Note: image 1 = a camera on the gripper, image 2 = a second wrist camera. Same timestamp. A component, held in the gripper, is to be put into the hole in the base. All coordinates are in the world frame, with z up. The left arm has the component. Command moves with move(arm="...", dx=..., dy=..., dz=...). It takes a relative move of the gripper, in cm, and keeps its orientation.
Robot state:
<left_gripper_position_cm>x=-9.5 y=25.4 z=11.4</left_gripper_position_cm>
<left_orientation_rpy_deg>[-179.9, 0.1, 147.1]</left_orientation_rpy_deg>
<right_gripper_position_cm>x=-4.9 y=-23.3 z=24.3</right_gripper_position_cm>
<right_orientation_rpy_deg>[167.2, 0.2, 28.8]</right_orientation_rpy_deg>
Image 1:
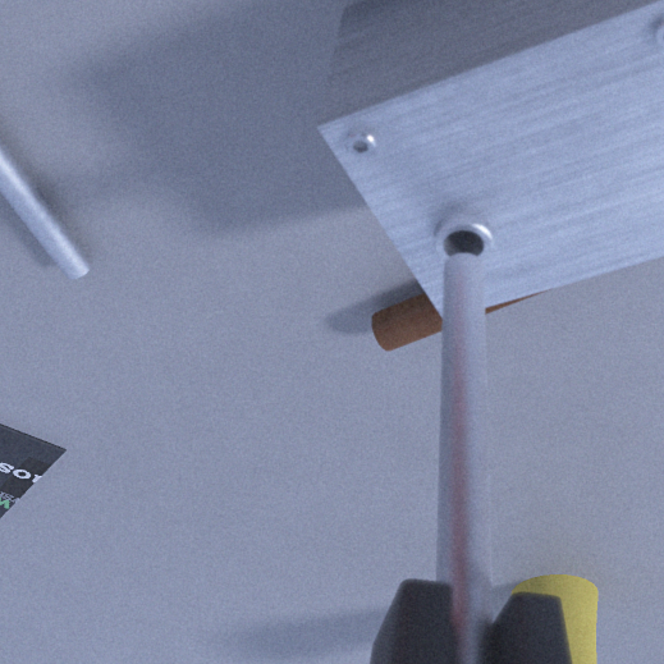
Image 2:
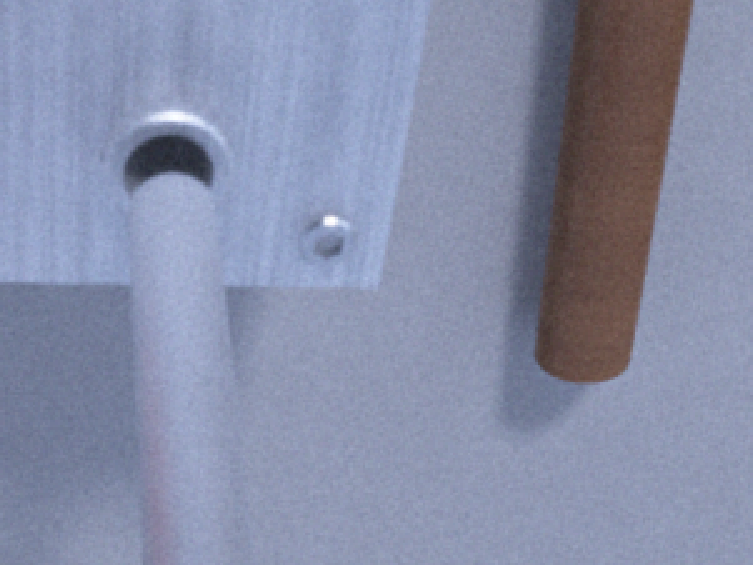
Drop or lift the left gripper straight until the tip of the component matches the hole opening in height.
move(arm="left", dx=0.0, dy=0.0, dz=-0.6)
